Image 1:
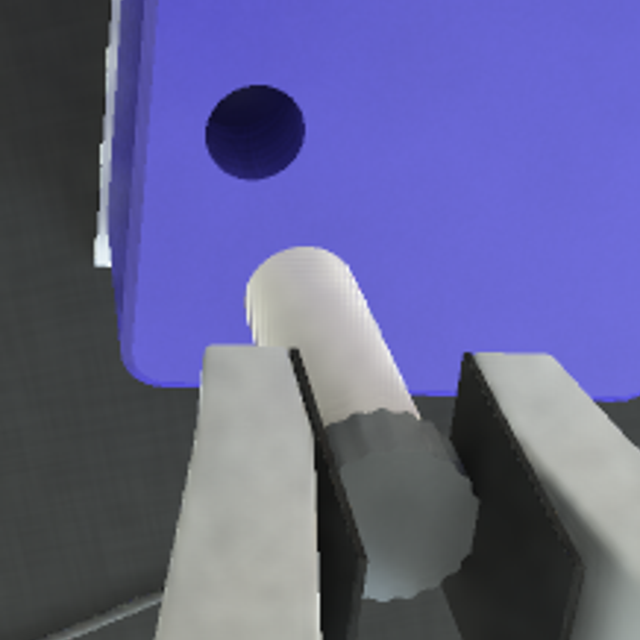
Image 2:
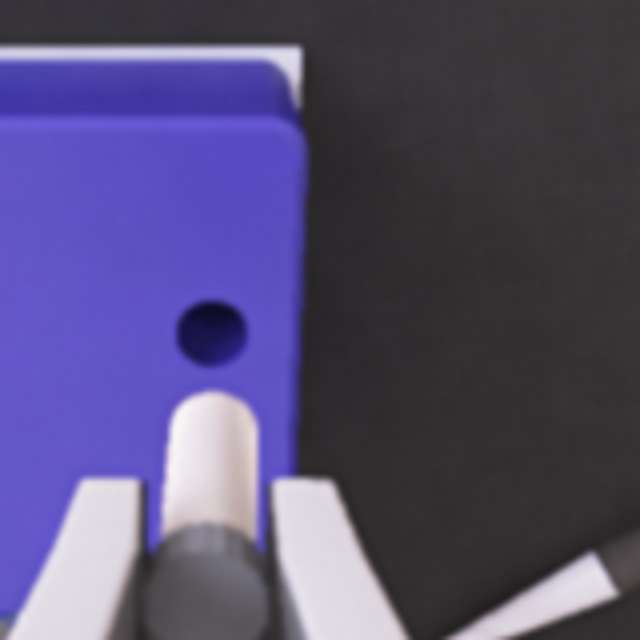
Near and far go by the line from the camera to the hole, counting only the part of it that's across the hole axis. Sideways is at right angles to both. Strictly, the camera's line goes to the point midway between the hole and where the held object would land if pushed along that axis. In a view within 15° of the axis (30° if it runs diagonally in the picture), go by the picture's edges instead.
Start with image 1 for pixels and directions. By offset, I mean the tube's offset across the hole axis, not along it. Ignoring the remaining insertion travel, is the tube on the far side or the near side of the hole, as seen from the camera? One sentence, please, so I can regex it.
It is on the far side.
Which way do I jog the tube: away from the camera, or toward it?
toward
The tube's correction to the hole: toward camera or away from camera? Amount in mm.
Toward camera, 3 mm.
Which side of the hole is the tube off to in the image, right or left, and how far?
Left, 1 mm
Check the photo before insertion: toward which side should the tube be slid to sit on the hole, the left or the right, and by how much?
The right, 1 mm
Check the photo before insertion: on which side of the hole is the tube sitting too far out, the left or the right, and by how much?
The left, 1 mm
